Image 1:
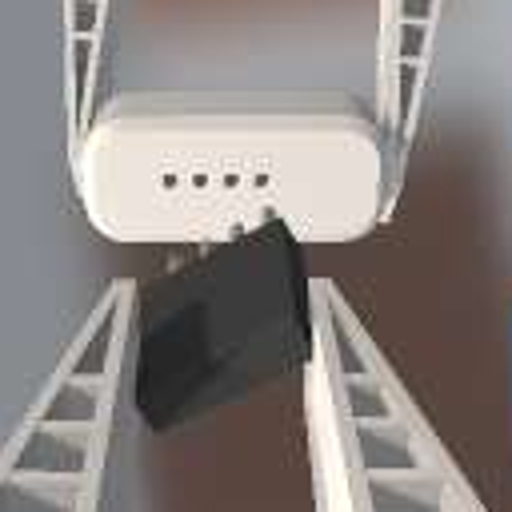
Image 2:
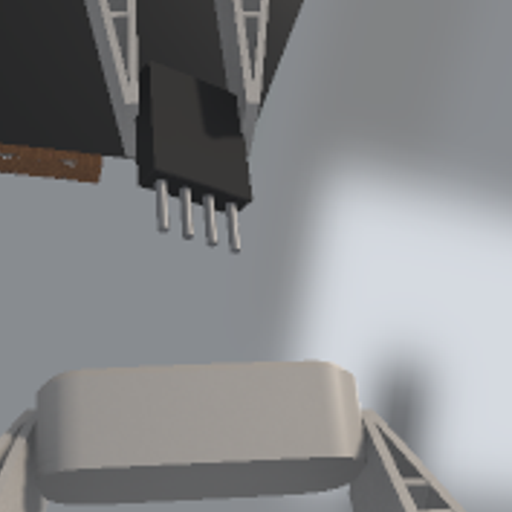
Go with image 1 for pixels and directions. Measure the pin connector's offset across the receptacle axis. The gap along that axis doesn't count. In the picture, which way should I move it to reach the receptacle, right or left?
left
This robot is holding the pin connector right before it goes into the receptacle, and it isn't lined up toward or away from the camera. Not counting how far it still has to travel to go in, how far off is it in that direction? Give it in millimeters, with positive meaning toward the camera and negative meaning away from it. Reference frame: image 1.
+2 mm
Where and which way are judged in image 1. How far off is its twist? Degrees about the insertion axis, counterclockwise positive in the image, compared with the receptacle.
+30
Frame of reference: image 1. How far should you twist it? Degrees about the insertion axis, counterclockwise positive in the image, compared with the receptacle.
-30
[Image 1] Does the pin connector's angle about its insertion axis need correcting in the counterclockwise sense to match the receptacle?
No.
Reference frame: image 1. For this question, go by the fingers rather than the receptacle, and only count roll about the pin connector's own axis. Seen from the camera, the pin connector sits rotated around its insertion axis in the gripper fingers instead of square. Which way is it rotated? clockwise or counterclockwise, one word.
counterclockwise
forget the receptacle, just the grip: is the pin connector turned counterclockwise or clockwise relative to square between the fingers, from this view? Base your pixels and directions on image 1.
counterclockwise
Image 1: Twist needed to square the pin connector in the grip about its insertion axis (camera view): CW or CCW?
CW
